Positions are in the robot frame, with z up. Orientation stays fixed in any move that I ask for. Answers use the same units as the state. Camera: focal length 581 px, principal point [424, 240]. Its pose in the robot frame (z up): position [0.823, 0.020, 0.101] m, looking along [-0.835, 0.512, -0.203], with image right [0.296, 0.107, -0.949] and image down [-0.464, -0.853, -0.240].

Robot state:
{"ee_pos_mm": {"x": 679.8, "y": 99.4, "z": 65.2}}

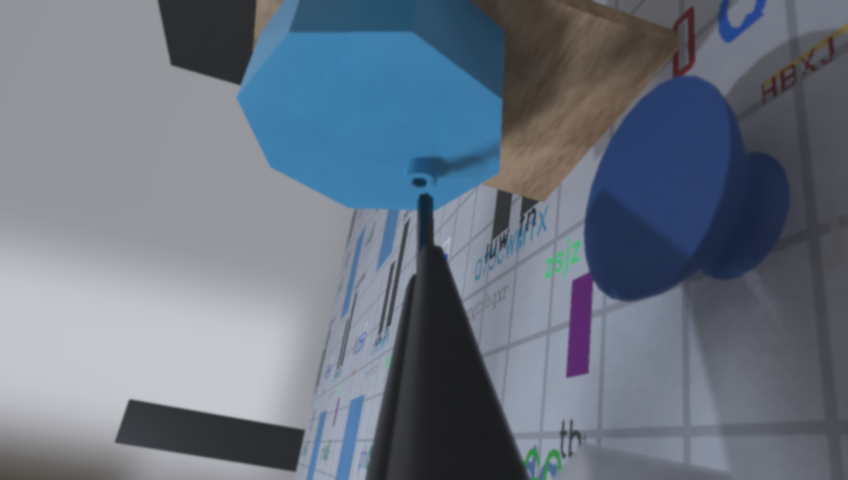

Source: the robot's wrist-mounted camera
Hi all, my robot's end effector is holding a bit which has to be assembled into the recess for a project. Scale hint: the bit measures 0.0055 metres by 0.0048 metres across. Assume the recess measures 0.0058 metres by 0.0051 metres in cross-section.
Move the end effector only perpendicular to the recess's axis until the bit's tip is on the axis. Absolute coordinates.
{"x": 679.5, "y": 99.4, "z": 67.6}
